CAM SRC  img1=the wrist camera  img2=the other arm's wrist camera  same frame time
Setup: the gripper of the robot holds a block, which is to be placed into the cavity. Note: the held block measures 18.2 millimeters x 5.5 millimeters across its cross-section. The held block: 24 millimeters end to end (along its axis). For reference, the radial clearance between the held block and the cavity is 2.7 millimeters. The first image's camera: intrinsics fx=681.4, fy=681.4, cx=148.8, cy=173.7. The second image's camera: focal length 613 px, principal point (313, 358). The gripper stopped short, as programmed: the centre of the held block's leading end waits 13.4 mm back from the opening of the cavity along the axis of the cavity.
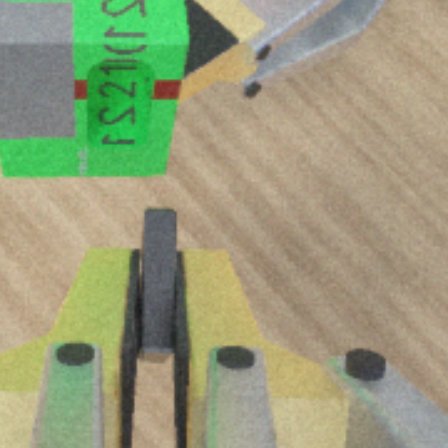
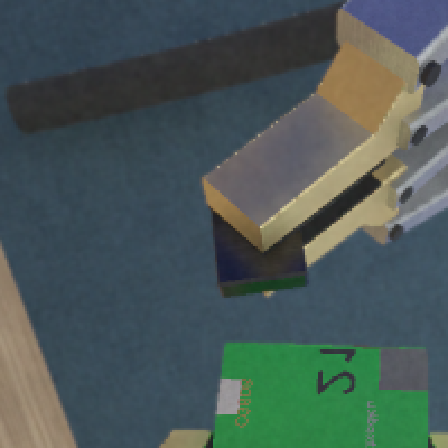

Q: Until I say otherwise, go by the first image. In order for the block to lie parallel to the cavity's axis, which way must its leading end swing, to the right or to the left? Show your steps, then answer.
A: Leading end at (157, 222)
20 mm back along its center line: (155, 335)
If it were straight, that would be at (166, 329)
The difference has a component of 10.9 px to the left
At about 5.98 px/mm, that's 10.9 / 5.98 = 1.8 mm
Its tail end leans asin(1.8 / 20) = 5° that way, so its leading end points to the right
=> Left

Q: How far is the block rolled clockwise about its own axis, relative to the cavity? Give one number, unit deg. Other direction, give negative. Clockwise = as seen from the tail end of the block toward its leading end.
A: -2

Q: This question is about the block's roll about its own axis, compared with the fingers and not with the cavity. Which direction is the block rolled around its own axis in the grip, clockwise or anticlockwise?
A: Clockwise

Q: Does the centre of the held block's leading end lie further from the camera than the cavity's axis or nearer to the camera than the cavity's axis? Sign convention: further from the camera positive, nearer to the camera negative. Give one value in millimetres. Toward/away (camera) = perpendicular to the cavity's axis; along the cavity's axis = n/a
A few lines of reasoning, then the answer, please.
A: The first image: leading end at (157, 222), cavity at (119, 108)
The second image: leading end at (264, 286), cavity at (341, 363)
Let g be the gap along the axis, d the offset away from the first image's camera, and s the offset to the right in the first image
s ≈ 5.4 mm
In the first image it looks 20.7 mm out along the axis: 0.79 g + 0.62 d - 0.02 s = 20.7
In the second image it looks -16.3 mm across the axis (right is positive): -1.0 d + 0.05 s = -16.3
Solving: g = 13.3 mm, d = 16.6 mm
=> 16.6

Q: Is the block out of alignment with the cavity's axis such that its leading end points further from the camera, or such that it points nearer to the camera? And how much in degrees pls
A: Nearer, 12°

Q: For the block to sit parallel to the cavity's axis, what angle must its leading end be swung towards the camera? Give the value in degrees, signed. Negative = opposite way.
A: -12
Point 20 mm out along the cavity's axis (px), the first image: (124, 211)
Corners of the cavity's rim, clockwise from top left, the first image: (87, 61), (156, 61), (146, 148), (87, 148)
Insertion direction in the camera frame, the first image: [-0.06, -0.84, 0.54]
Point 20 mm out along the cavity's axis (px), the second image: (345, 276)
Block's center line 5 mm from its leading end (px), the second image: (261, 266)
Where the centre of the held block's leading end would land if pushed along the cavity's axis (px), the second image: (258, 348)
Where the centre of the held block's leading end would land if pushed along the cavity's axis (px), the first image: (152, 160)
